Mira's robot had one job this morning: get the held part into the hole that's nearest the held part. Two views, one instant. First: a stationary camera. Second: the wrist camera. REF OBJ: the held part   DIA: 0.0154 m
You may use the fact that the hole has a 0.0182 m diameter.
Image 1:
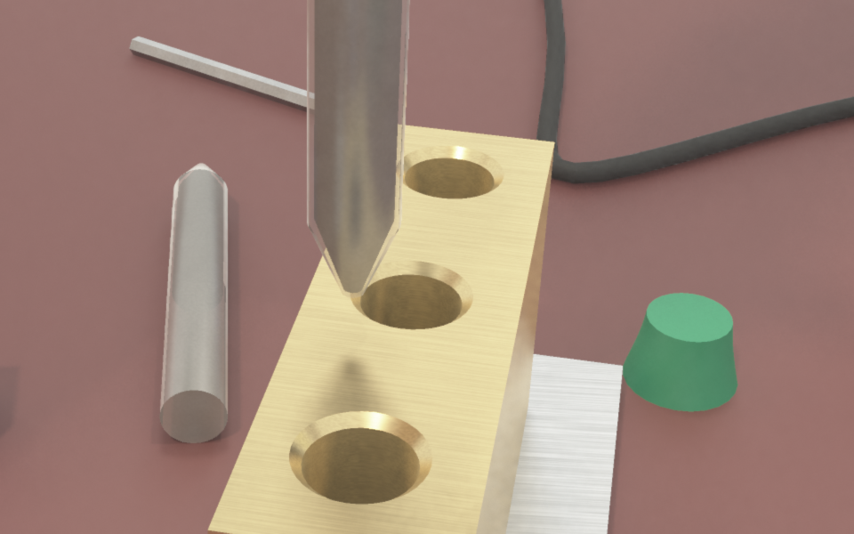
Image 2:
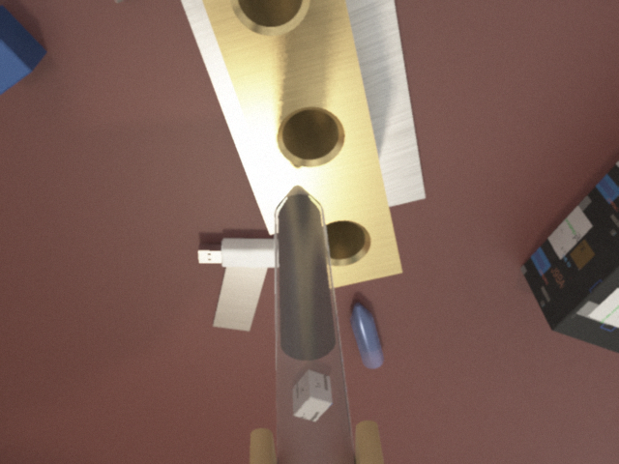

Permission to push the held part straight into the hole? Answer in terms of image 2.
No. Move the held part 5.8 mm to the right and 14.0 mm toward the viewer. Then slide it straight in.
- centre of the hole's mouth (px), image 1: [411, 293]
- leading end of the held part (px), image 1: [352, 291]
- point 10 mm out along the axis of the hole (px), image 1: [413, 246]
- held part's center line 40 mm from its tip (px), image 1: [356, 75]
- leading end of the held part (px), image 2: [297, 189]
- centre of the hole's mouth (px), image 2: [310, 138]
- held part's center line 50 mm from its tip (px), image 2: [305, 299]
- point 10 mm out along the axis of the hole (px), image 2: [312, 154]
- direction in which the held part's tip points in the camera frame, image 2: [-0.05, -0.61, 0.79]
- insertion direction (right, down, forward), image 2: [-0.05, -0.61, 0.79]
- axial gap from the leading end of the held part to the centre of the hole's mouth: 7.6 mm
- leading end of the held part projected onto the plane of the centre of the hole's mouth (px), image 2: [296, 176]
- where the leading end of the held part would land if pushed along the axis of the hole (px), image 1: [352, 328]

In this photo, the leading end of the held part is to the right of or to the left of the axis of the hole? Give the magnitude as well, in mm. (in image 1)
left, 10.2 mm

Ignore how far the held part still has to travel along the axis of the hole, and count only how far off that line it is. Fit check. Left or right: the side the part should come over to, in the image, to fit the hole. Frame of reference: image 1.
Right
